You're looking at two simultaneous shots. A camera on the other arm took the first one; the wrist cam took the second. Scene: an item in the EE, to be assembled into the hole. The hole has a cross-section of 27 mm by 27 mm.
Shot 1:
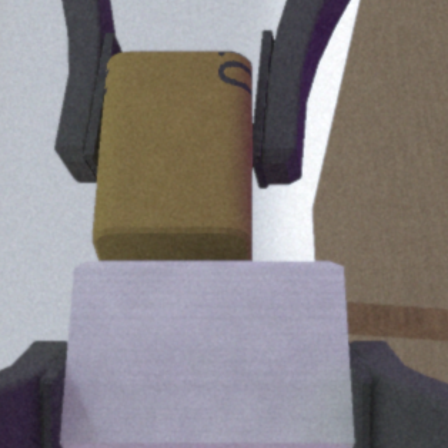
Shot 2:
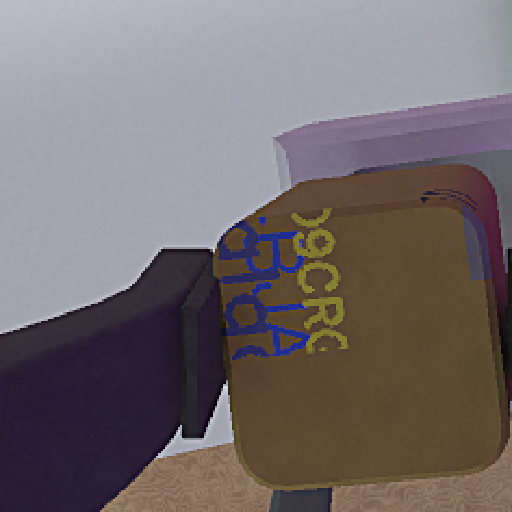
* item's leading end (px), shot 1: (175, 267)
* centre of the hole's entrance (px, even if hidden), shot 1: (208, 306)
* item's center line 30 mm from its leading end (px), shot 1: (181, 119)
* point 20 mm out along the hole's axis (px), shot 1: (208, 201)
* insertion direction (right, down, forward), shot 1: [0.00, 0.89, -0.45]
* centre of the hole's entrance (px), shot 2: (448, 268)
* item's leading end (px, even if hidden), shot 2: (395, 280)
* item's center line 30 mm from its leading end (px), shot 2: (366, 334)
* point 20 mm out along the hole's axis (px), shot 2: (434, 299)
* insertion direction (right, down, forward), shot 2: [0.13, -0.04, 0.99]
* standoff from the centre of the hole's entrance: 0.007 m
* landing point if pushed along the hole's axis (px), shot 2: (402, 270)
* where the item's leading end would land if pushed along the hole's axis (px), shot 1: (174, 308)
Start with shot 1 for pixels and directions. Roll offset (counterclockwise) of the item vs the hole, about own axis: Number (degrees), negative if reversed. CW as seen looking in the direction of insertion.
-2
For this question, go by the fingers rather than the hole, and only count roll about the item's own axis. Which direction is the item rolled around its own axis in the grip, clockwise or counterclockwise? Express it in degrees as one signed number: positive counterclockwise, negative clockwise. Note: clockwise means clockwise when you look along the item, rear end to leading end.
7
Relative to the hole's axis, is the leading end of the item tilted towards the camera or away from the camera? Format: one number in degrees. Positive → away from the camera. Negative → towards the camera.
0
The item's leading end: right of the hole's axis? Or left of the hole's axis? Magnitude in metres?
left, 0.006 m
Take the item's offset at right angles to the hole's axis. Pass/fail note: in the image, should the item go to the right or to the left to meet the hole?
To the right
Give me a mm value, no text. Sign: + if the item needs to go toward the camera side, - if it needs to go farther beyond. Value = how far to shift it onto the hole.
1
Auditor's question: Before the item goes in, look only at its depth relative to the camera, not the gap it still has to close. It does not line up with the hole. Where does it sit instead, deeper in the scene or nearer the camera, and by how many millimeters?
Deeper in the scene, 1 mm
